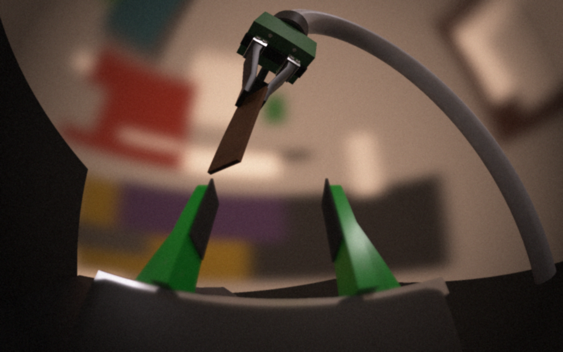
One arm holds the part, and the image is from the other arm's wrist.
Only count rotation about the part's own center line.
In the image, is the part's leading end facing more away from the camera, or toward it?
toward

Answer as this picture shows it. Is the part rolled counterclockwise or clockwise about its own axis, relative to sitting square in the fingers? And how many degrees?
clockwise, 22.3°
